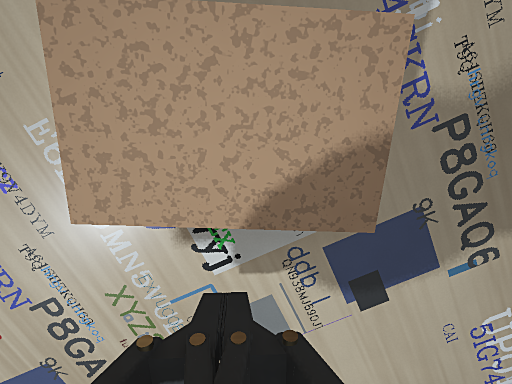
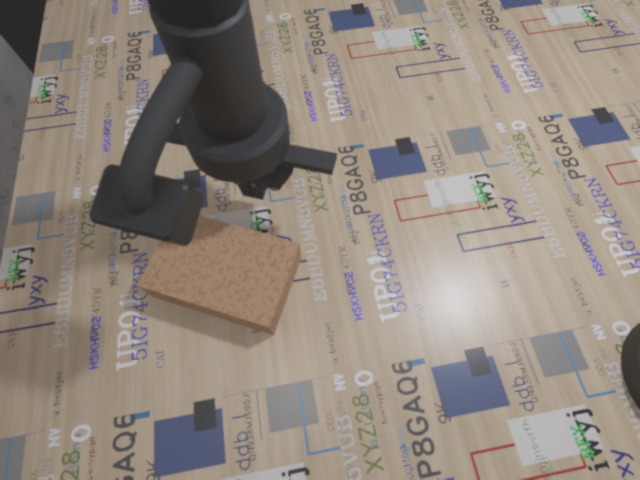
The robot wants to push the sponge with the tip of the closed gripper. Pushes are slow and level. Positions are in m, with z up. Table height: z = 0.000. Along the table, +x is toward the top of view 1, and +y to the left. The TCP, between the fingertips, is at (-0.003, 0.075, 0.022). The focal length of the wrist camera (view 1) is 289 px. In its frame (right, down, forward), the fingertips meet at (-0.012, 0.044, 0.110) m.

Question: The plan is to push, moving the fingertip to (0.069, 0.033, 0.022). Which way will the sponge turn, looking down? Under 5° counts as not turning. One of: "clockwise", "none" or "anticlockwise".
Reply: anticlockwise
